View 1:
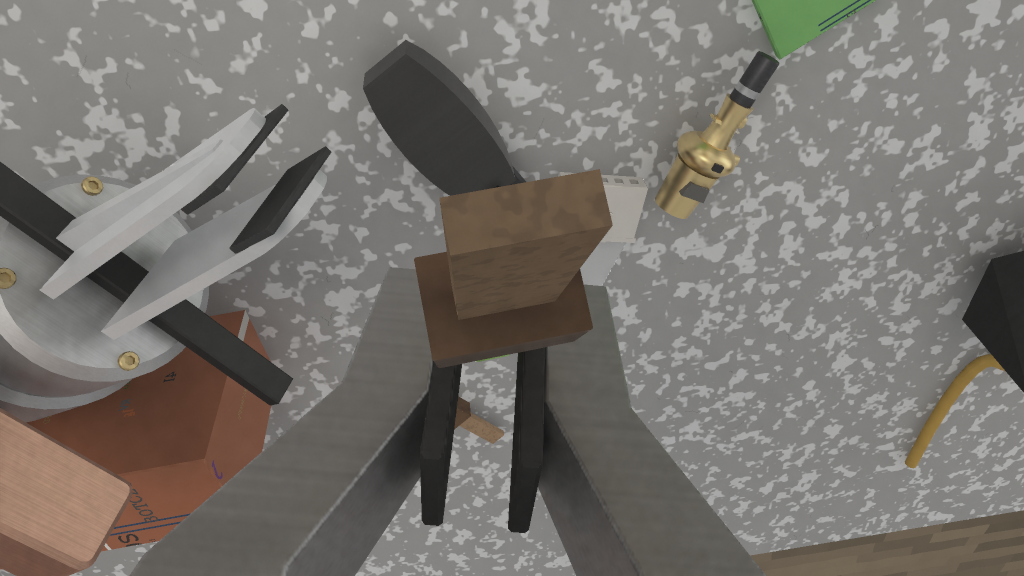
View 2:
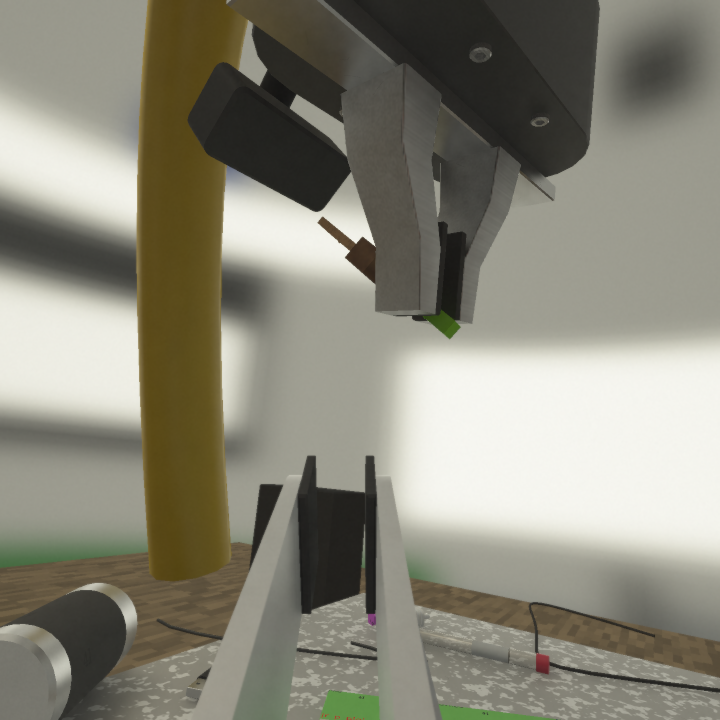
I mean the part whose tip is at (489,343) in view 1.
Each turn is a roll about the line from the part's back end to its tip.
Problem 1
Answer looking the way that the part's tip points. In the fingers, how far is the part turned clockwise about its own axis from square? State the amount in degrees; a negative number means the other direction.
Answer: -16.3

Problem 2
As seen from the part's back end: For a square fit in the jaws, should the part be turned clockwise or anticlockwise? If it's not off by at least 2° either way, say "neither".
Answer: clockwise

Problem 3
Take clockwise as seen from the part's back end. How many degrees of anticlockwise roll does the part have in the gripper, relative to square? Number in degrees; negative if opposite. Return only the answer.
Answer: 16.3
